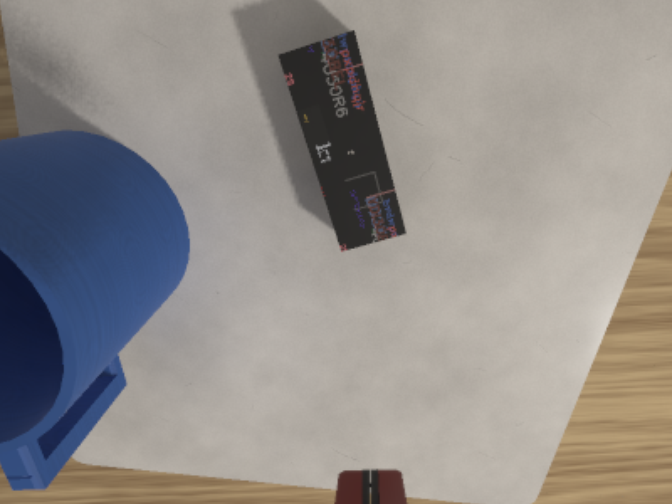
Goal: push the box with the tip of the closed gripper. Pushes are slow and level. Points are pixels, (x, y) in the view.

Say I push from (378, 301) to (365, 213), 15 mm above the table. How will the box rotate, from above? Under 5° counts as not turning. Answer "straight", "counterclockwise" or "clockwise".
straight
